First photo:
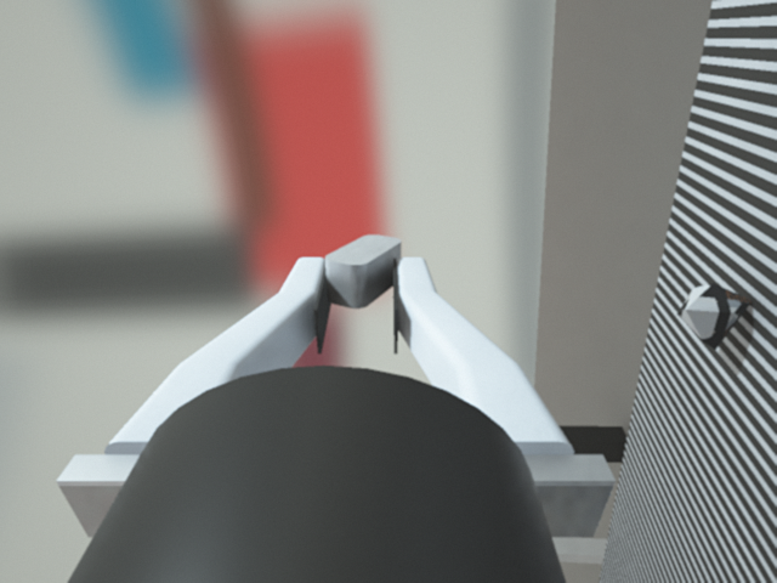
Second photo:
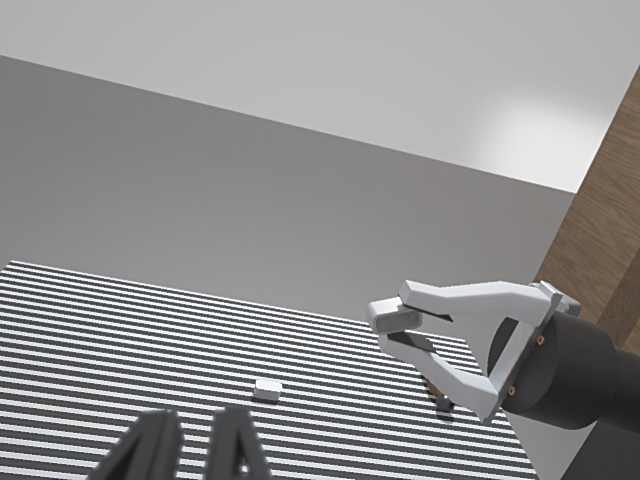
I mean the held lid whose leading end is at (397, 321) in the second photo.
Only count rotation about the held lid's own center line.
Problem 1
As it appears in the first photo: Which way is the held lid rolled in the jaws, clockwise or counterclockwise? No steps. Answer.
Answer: clockwise
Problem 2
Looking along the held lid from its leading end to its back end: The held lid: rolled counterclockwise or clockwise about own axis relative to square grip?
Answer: counterclockwise
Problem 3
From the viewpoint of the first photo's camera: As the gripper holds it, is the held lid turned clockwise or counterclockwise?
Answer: clockwise
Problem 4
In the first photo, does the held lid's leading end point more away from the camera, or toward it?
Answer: away
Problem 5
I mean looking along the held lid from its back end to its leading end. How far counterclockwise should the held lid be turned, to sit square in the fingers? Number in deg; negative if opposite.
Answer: 27
